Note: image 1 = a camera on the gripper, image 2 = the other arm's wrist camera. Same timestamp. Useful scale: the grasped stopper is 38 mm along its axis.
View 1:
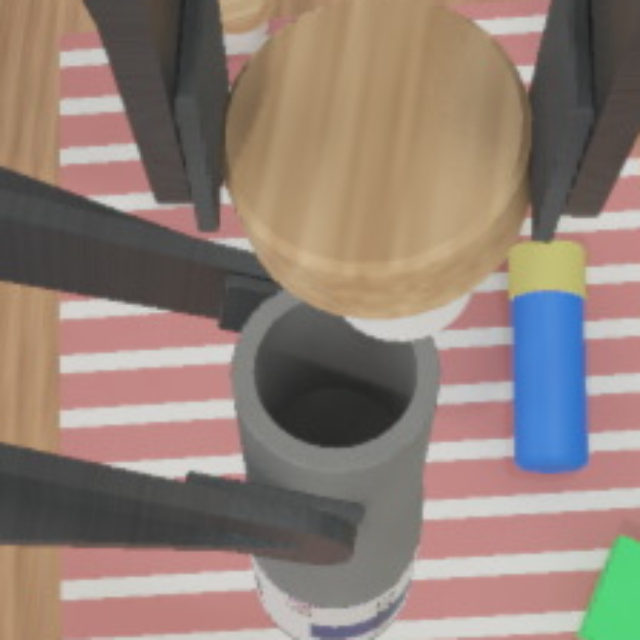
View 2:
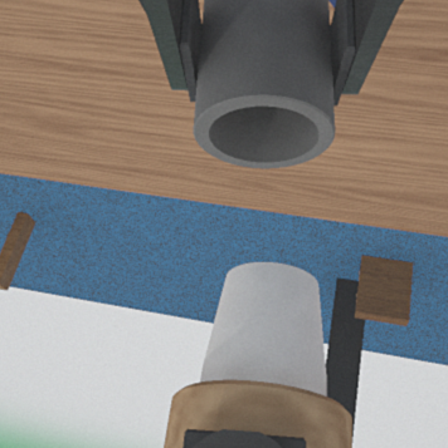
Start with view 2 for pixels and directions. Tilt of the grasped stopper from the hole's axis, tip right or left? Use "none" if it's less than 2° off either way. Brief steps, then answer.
Tip at (272, 283)
20 mm back along its center line: (263, 382)
If it were straight, that would be at (271, 385)
The difference has a component of 7.9 px left
At about 5.31 px/mm, that's 7.9 / 5.31 = 1.5 mm
Its tail end leans asin(1.5 / 20) = 4° that way, so its tip points right
=> right

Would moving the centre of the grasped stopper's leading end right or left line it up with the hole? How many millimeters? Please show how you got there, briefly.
Tip at (272, 283), hole at (263, 136)
Gap along the axis ≈ 30.3 mm
Pushed straight in, it lands at (273, 154)
Its miss has a component of 9.6 px right
Scale that way ≈ 4.46 px/mm
Offset = 9.6 / 4.46 = 2.2 mm
=> left, 2.2 mm

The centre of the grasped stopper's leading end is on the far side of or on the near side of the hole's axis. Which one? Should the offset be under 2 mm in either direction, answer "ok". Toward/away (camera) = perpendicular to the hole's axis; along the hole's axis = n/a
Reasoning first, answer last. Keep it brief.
View 2: tip at (272, 283), hole at (263, 136)
View 1: tip at (401, 270), hole at (335, 370)
Let g be the gap along the axis, d the offset away from view 2's camera, and s the offset to the right in view 2
s ≈ 2.1 mm
In view 2 it looks 30.2 mm out along the axis: 0.86 g + 0.51 d = 30.2
In view 1 it looks 8.3 mm across the axis (right is positive): 0.99 d + 0.11 s = 8.3
Solving: g = 30.3 mm, d = 8.2 mm
=> far side

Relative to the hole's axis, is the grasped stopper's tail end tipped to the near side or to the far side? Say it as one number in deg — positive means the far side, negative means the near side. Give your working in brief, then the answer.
Tip at (272, 283)
20 mm back along its center line: (263, 382)
If it were straight, that would be at (271, 385)
The difference has a component of 2.1 px to the near side
At about 0.88 px/mm, that's 2.1 / 0.88 = 2.4 mm
Its tail end leans asin(2.4 / 20) = 7° that way, so its tip points to the far side
=> -7

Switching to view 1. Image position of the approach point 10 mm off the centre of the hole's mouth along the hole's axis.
(335, 342)

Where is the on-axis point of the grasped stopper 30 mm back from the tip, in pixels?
(379, 162)

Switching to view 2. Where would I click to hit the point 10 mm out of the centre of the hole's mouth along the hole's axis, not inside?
(263, 177)

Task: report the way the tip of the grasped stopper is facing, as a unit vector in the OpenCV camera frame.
[0.11, -0.80, 0.59]

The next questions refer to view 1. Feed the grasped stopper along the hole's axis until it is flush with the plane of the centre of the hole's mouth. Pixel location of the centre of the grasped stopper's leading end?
(391, 363)
